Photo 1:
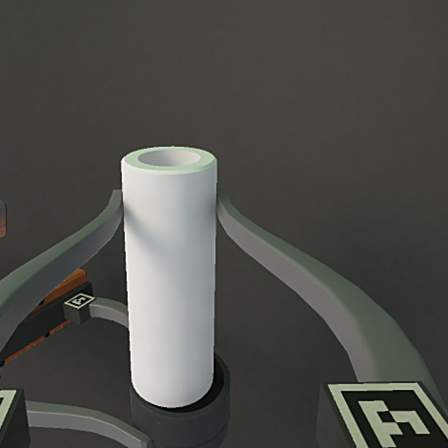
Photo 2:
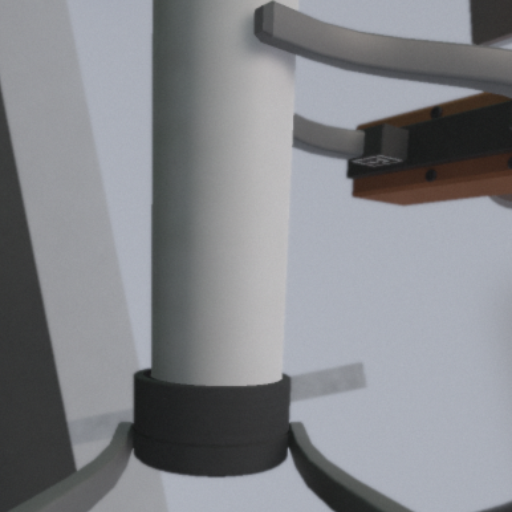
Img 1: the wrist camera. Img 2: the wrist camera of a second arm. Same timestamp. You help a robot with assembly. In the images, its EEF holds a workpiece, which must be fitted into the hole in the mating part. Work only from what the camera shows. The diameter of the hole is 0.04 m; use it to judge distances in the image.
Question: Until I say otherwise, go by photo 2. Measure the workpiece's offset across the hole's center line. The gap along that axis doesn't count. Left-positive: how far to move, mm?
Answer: 1.2 mm
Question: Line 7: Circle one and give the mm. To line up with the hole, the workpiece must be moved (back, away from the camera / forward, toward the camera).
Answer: Back, away from the camera, 3.4 mm
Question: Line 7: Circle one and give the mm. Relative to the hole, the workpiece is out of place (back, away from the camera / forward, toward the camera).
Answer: Forward, toward the camera, 3.4 mm
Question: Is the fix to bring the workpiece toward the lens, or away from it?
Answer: Away from the lens, 3.4 mm.
